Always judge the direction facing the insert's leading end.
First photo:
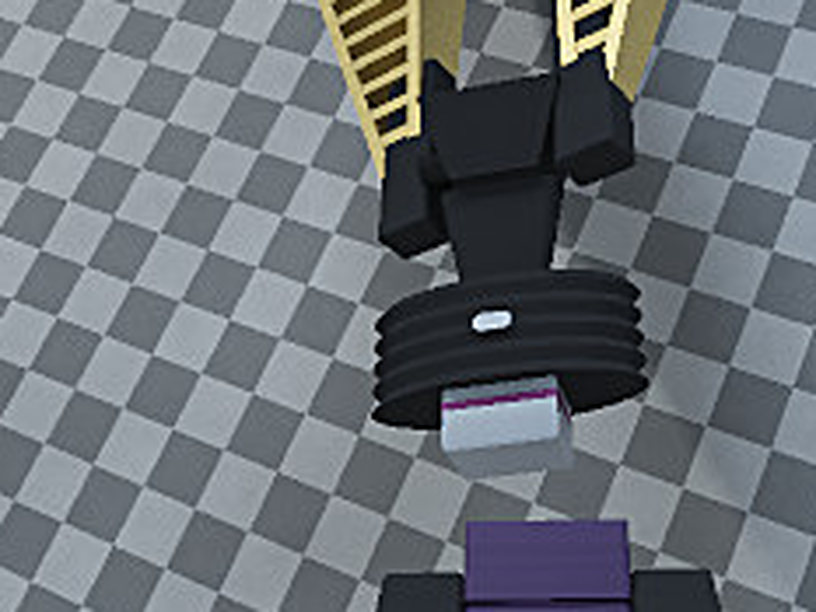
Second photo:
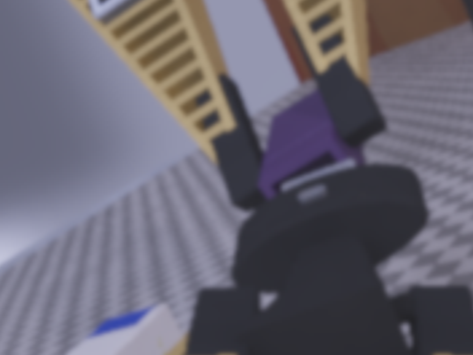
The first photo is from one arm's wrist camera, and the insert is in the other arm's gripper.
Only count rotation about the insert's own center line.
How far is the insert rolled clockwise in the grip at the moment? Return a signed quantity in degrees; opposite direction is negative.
+21.3
